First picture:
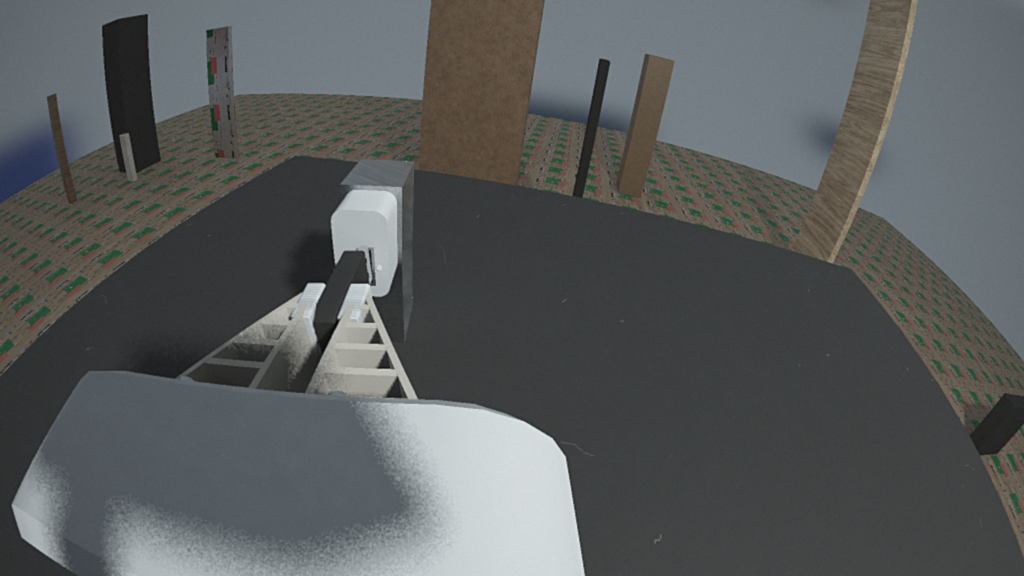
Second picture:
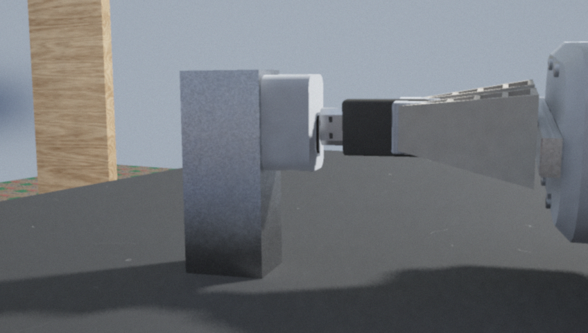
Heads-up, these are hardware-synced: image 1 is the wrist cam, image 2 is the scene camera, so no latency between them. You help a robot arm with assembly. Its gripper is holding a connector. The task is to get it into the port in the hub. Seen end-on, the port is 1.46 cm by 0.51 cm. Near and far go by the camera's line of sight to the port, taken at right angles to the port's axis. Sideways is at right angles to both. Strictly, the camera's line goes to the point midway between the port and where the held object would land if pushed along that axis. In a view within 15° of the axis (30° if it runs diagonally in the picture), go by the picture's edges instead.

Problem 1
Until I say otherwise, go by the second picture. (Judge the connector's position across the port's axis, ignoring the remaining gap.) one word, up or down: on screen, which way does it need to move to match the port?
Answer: down
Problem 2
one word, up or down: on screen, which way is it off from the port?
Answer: up
